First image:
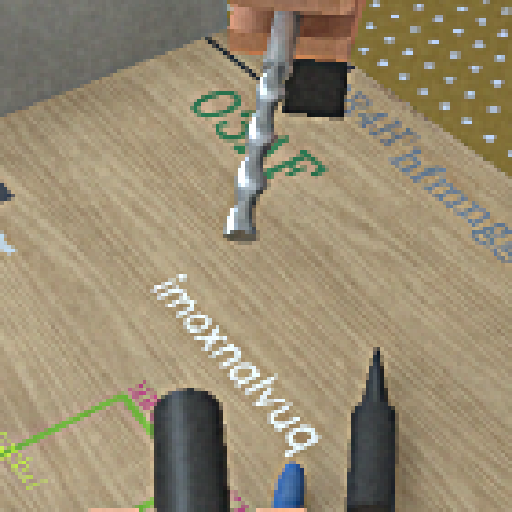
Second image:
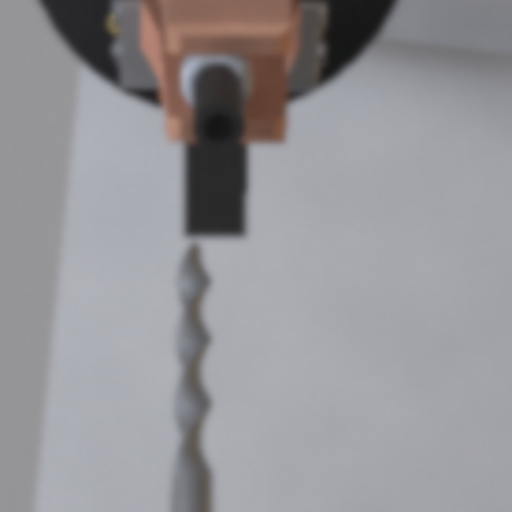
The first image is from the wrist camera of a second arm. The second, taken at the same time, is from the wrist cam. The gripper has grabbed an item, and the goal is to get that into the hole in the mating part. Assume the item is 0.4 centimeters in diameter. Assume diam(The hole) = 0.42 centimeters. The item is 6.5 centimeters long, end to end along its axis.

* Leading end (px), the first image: (240, 236)
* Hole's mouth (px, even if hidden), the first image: (187, 413)
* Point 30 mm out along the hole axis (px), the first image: (177, 228)
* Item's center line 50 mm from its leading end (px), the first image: (287, 20)
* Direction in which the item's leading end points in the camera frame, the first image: [-0.16, 0.58, -0.80]
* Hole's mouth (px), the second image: (219, 127)
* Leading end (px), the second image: (194, 254)
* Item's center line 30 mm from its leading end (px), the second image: (192, 438)
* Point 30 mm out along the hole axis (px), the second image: (223, 222)
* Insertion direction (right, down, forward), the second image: [-0.03, -0.40, 0.91]
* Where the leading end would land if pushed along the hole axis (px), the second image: (194, 176)
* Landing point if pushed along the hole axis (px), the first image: (258, 388)
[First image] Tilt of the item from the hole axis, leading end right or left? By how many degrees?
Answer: Left, 12°
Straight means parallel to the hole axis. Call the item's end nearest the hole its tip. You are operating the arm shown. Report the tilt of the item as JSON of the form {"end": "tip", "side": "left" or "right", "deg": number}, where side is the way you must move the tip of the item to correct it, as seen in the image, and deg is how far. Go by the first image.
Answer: {"end": "tip", "side": "right", "deg": 12}
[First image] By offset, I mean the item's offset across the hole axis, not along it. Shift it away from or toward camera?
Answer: Away
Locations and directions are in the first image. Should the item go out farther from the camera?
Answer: Yes
